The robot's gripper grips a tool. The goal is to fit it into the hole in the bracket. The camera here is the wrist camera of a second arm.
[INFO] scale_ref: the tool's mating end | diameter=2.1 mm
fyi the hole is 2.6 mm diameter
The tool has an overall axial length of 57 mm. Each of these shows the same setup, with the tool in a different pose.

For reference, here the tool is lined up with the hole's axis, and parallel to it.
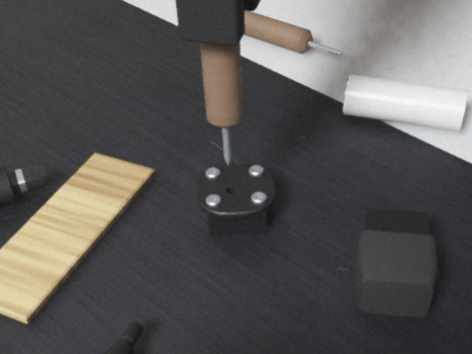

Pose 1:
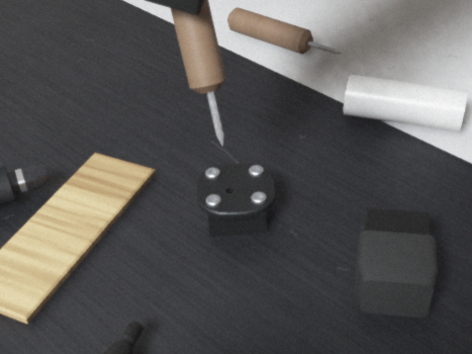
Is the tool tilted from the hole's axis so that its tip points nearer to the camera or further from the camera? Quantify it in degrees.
Nearer, 25°

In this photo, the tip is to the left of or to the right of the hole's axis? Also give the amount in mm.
Left, 1.2 mm

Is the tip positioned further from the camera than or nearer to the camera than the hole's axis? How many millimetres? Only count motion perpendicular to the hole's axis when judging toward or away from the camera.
Nearer, 4.5 mm

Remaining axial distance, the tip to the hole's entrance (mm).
20.9 mm

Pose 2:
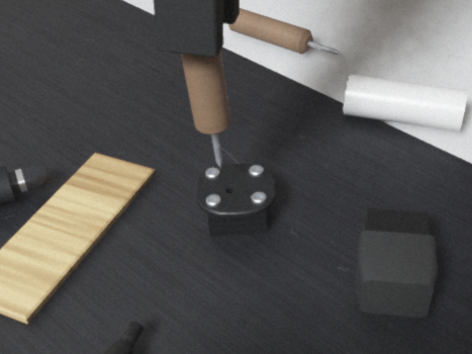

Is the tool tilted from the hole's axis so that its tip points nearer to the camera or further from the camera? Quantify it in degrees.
Further, 4°

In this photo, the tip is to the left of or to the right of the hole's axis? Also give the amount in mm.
Left, 2.4 mm

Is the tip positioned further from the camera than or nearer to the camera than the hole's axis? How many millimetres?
Further, 0.5 mm

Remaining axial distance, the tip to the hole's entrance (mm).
8.8 mm

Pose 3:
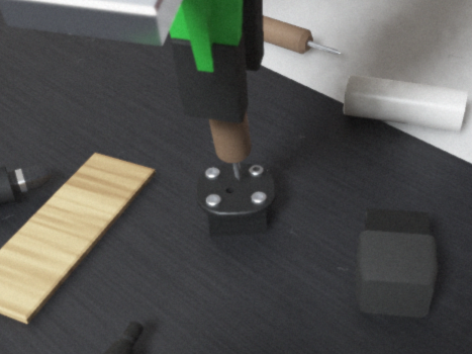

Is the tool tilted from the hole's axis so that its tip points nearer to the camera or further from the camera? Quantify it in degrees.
Further, 18°

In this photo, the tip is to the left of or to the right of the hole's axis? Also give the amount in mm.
Right, 3.1 mm

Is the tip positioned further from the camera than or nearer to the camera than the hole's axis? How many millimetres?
Further, 3.3 mm

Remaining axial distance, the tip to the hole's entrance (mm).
1.3 mm

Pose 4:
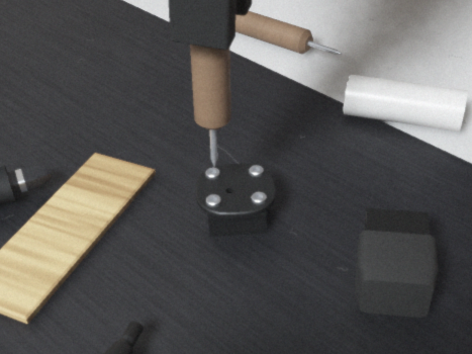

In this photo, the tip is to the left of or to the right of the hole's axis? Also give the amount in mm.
Left, 4.2 mm

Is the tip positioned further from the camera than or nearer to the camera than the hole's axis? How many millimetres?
Further, 1.3 mm

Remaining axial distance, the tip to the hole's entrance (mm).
8.8 mm

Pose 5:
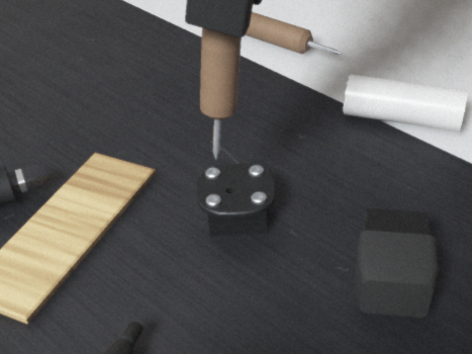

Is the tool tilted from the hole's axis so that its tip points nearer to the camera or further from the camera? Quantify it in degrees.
Nearer, 2°

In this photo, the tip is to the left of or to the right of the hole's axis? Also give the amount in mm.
Left, 3.6 mm

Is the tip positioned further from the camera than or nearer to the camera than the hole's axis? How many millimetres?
Further, 1.2 mm

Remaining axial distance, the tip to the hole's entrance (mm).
11.8 mm

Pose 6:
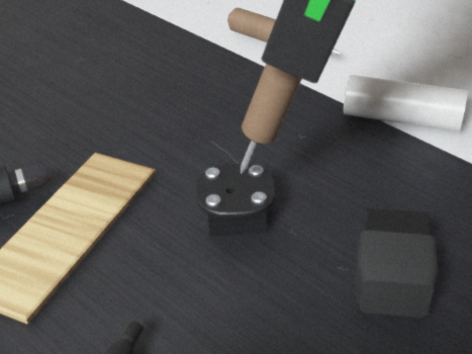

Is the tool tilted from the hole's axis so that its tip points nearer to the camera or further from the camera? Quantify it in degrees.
Further, 6°

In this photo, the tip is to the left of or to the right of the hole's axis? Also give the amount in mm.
Right, 3.8 mm

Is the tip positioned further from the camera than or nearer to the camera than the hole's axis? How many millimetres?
Further, 0.6 mm

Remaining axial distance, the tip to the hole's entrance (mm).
6.2 mm

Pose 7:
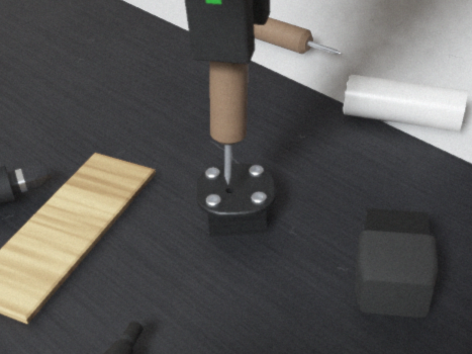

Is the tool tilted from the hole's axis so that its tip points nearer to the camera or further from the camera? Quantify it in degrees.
Nearer, 5°

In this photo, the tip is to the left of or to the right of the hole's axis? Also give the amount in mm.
Left, 0.4 mm

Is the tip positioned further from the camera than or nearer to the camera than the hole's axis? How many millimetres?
Nearer, 2.0 mm

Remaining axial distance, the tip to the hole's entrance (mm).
4.3 mm
